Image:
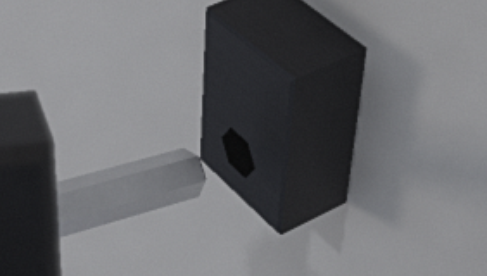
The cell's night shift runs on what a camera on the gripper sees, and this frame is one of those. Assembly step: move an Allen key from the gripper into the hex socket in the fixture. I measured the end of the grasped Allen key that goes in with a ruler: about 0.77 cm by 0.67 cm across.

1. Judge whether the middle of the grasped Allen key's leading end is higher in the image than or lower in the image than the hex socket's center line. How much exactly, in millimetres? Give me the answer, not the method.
higher, 0.2 mm

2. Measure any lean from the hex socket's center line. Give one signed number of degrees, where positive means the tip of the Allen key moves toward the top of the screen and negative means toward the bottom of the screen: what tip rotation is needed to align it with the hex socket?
8

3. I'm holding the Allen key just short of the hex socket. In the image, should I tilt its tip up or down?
Up

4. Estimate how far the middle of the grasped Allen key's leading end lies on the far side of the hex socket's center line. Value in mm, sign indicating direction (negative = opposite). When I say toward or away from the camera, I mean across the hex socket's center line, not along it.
-0.2

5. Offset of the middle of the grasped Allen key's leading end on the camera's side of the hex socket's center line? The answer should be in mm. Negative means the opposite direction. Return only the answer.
0.2

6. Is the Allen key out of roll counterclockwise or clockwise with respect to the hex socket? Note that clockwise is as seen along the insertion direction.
counterclockwise

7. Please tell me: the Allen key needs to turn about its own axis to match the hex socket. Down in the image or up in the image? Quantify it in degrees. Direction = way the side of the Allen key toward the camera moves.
down, 17°

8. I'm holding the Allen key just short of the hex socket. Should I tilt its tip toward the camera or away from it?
Toward the camera.

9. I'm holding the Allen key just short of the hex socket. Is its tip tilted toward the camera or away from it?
Away from the camera.

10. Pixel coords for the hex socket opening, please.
(238, 152)

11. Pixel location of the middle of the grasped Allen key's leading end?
(193, 171)

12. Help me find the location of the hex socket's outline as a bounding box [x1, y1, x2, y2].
[222, 128, 254, 177]

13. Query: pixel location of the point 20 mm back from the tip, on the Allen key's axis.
(78, 203)

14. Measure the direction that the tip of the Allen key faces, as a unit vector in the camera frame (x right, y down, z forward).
[0.87, -0.18, 0.45]

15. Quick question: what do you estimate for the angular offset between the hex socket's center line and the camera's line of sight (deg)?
61°

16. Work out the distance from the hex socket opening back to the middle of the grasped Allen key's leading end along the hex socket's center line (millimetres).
8.4 mm

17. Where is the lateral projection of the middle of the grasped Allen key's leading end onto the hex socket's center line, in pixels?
(193, 173)

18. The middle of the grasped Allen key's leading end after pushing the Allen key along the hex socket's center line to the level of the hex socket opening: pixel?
(238, 151)

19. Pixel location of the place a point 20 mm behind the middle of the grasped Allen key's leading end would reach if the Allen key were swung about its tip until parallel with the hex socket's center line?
(81, 222)
